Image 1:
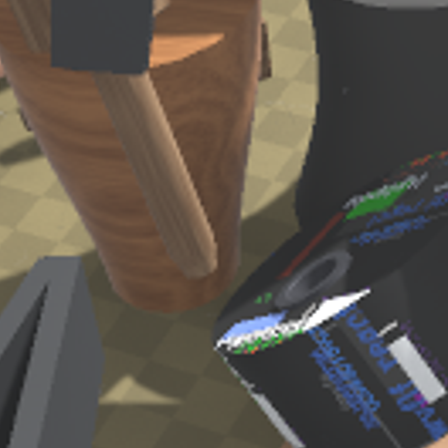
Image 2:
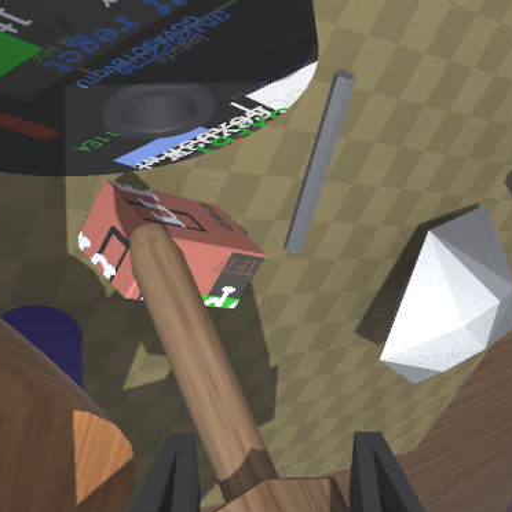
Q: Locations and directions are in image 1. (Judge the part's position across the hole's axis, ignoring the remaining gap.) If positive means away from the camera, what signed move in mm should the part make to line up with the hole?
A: -6.4 mm
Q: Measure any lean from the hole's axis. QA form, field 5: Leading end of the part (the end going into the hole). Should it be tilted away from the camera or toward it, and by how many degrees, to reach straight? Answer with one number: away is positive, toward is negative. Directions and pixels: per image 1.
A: -16°
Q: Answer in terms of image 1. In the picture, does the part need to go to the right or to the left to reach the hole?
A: It needs to go to the right.
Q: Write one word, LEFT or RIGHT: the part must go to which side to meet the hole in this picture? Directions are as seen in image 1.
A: RIGHT
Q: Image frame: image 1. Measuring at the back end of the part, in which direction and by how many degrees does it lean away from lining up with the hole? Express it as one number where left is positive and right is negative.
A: -14°
